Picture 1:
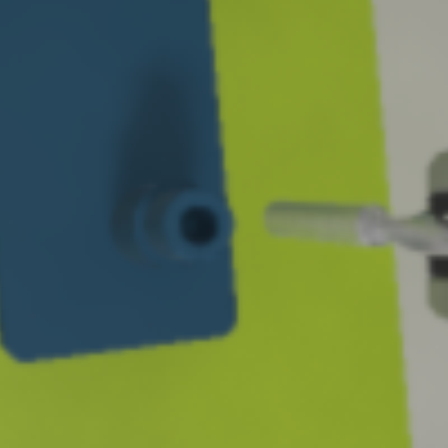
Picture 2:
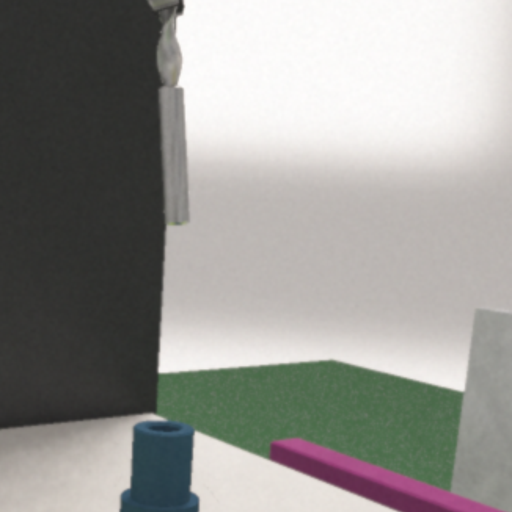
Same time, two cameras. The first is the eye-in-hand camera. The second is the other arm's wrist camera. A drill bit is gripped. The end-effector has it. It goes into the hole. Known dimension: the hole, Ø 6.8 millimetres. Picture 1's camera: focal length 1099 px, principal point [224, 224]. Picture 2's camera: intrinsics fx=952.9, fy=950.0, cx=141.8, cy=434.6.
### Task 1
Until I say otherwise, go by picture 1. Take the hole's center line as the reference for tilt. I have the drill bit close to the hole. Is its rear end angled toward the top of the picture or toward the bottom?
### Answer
Bottom

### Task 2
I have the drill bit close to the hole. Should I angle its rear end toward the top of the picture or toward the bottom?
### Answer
Top

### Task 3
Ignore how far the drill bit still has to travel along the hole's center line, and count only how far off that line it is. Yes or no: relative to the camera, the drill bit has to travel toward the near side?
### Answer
No

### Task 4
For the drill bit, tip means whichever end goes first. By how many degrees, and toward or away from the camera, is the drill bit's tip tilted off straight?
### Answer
6.1 degrees, toward the camera.
